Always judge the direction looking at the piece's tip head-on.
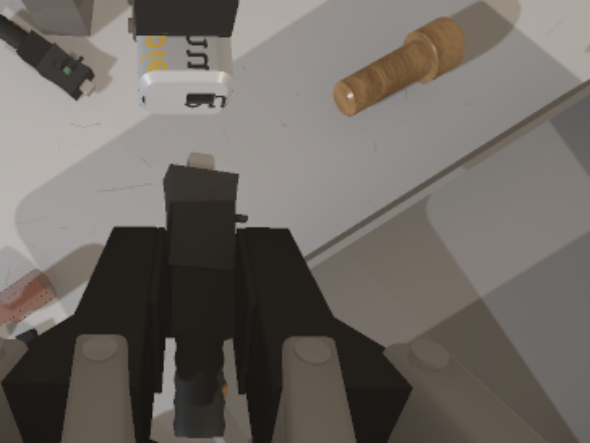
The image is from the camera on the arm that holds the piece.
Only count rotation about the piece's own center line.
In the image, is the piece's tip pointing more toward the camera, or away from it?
Away
